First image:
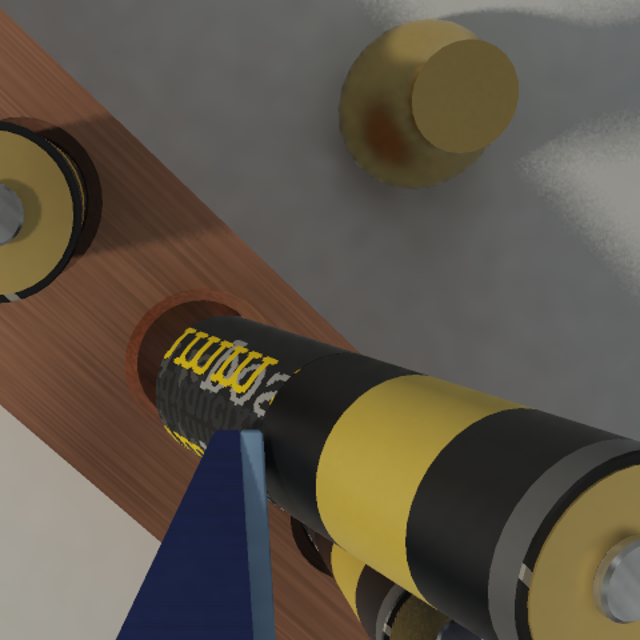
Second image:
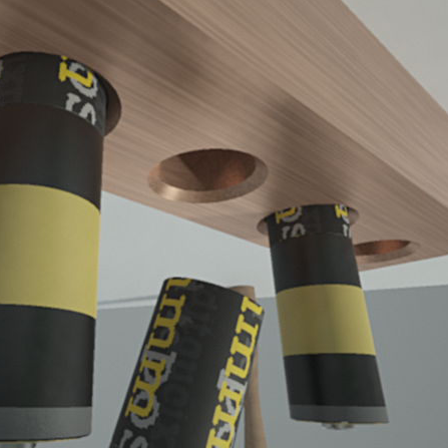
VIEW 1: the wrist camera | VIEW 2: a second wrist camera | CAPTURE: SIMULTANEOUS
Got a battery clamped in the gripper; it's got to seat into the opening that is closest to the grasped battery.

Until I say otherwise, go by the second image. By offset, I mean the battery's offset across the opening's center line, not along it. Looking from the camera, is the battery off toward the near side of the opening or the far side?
Far side
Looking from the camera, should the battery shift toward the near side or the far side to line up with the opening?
Near side
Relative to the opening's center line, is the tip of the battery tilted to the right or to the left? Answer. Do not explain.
Right
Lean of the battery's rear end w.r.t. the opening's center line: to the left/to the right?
Left
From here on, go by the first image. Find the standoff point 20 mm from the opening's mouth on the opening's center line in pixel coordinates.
[216, 393]
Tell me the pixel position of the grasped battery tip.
[219, 385]
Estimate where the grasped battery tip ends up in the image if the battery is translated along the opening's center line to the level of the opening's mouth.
[201, 354]
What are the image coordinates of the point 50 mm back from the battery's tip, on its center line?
[480, 507]
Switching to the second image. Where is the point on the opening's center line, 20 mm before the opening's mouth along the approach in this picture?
[212, 279]
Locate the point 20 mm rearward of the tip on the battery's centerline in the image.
[179, 412]
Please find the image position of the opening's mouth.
[206, 179]
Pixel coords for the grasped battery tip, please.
[212, 296]
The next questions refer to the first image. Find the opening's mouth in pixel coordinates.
[201, 365]
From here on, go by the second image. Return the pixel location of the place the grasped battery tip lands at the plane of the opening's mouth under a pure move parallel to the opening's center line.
[205, 183]
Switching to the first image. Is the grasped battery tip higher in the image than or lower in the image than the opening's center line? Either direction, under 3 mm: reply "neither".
neither
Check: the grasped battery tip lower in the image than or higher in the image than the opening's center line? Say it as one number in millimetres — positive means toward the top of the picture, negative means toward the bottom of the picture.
+1.7
